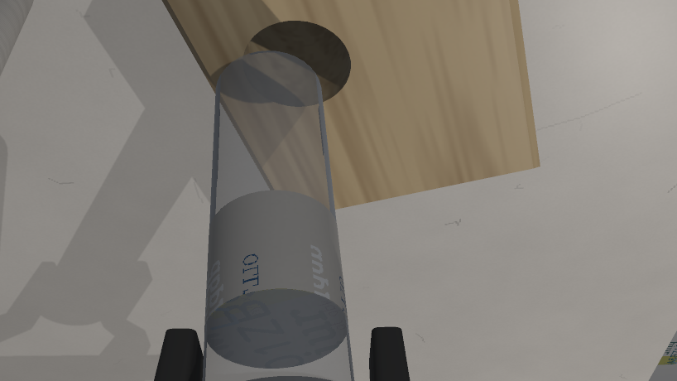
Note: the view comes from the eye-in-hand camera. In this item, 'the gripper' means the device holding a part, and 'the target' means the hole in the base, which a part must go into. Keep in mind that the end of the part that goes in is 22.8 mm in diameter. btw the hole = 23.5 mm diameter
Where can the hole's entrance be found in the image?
(297, 66)
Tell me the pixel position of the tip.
(269, 91)
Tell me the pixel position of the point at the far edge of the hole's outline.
(293, 106)
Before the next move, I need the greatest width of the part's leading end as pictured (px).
95 px
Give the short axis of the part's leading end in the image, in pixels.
75 px
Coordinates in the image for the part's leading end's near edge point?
(270, 52)
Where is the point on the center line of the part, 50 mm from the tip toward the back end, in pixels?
(275, 276)
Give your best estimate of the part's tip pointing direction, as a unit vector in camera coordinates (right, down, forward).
[-0.09, -0.73, 0.67]
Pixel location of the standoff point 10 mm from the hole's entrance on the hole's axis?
(295, 96)
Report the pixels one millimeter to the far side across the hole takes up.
3.7
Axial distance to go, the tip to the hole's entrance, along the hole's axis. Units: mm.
4.4 mm
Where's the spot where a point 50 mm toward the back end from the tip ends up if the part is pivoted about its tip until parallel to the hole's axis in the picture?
(254, 283)
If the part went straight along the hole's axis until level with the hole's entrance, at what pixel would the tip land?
(270, 78)
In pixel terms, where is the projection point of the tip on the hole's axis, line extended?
(296, 79)
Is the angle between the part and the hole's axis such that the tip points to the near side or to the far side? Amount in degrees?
Far side, 3 degrees
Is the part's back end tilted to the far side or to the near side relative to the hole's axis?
Near side
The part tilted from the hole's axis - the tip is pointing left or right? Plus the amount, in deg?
Left, 4 degrees
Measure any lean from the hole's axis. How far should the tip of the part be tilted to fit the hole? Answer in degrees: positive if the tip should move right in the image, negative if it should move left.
+4°
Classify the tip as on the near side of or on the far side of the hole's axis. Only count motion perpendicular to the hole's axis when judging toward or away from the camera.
Far side
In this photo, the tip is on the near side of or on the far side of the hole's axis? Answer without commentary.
Far side
